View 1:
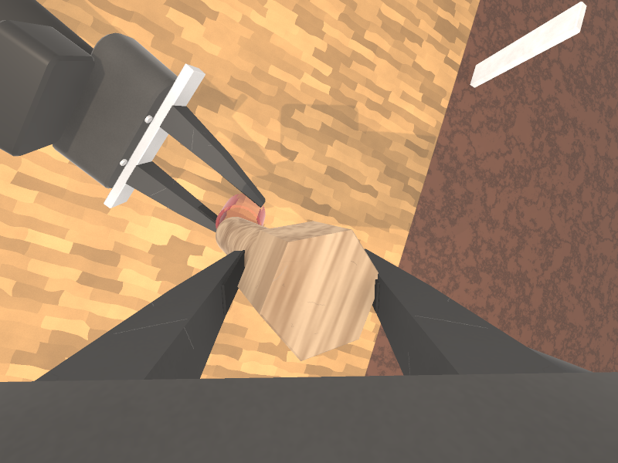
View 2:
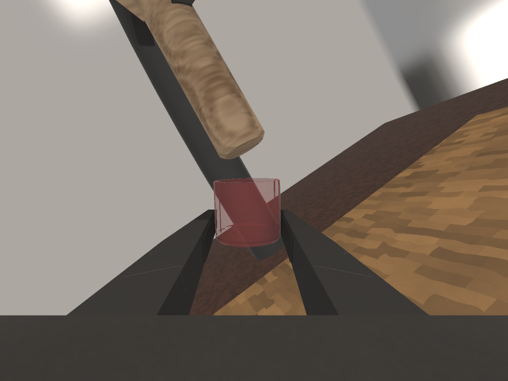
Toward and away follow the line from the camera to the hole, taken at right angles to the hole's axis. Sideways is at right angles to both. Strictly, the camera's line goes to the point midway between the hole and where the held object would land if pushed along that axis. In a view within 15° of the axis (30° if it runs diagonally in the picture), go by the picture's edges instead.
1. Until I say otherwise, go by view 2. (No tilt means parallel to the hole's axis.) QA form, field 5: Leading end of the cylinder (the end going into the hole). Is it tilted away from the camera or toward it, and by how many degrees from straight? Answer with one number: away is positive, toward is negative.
-10.7°
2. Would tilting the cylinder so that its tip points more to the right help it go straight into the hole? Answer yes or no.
no
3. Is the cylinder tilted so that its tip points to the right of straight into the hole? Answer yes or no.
yes
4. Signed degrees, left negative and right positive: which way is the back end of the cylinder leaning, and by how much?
-27.4°
